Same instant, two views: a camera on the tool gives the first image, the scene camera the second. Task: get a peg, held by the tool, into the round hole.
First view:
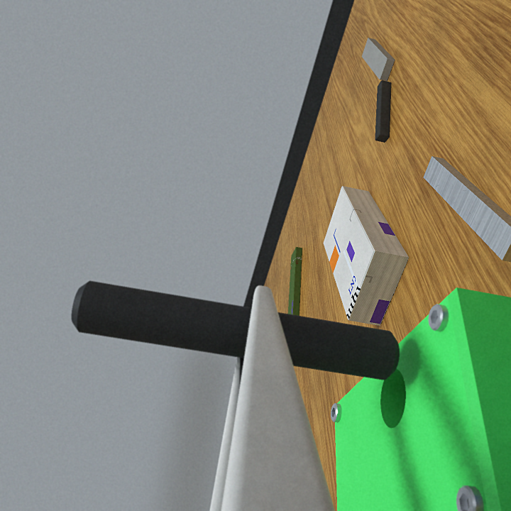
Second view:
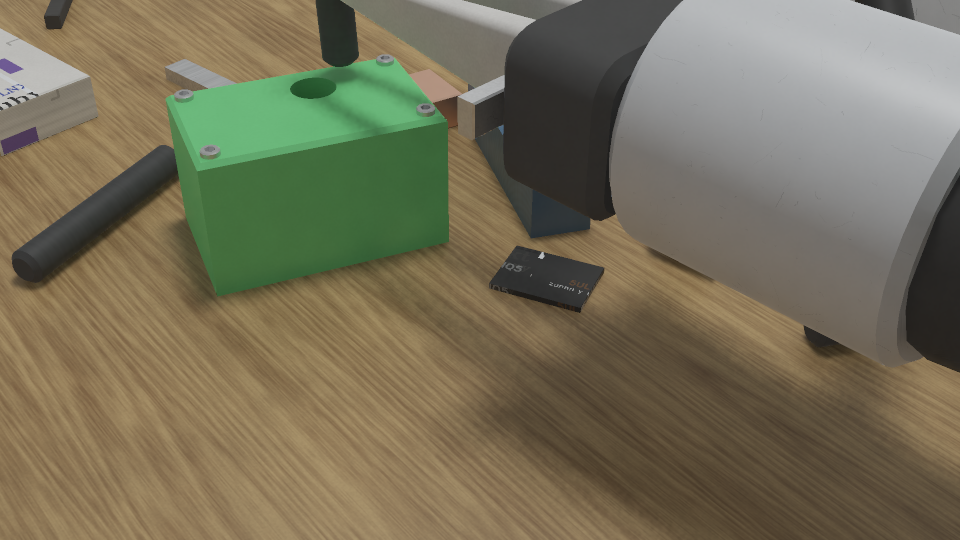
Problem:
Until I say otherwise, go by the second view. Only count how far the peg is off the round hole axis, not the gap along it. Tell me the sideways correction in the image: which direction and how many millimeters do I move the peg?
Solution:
Left, 10.1 mm
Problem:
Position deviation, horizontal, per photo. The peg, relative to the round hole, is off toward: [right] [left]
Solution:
Right
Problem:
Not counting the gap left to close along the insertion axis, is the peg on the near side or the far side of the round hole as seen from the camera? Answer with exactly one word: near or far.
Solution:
far
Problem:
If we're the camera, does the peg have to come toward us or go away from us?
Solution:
toward us
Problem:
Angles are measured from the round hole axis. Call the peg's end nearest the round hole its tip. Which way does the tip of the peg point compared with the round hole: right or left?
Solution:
Right
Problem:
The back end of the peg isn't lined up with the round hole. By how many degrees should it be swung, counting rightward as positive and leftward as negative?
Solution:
+2°
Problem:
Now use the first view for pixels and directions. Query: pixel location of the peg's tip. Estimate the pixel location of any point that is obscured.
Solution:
(392, 356)
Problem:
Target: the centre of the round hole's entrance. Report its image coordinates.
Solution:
(392, 397)
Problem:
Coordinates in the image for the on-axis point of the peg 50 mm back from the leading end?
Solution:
(197, 324)
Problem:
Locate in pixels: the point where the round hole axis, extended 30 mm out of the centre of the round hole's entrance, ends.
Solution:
(284, 381)
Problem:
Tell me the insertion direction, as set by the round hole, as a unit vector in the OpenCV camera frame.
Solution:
[0.98, 0.18, 0.13]
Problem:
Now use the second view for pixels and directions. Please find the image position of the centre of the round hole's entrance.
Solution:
(313, 88)
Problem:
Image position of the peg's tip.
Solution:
(341, 61)
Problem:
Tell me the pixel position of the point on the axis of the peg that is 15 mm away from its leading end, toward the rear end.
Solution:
(336, 20)
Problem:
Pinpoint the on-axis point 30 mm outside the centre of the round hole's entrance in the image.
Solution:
(305, 3)
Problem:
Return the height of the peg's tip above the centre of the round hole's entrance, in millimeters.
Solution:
4.9 mm
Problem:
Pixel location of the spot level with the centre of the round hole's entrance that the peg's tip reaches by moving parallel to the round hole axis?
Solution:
(342, 74)
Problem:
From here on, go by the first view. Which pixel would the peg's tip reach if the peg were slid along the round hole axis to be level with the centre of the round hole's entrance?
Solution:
(410, 359)
